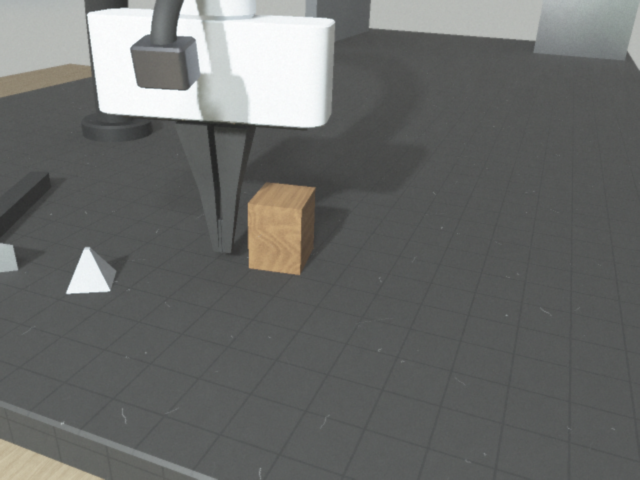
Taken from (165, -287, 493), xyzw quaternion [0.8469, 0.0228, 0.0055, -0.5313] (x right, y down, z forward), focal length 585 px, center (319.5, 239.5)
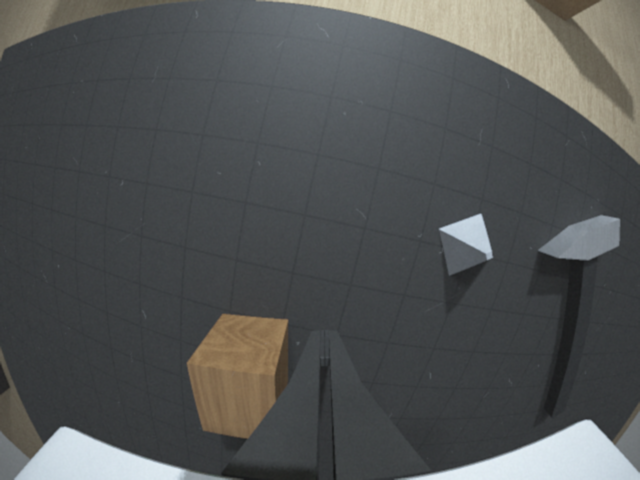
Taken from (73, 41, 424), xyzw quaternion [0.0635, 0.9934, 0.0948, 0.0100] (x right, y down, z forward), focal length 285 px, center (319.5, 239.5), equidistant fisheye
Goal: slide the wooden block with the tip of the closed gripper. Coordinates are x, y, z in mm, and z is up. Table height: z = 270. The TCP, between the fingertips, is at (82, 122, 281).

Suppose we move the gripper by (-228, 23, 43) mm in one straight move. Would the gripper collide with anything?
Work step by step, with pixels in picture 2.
Path of the gripper's tip: (324, 334) to (634, 315)
Height above the table: 11 mm to 54 mm
Nothing is in the way.
Answer: No.

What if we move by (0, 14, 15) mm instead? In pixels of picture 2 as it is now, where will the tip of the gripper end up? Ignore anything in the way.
(327, 368)
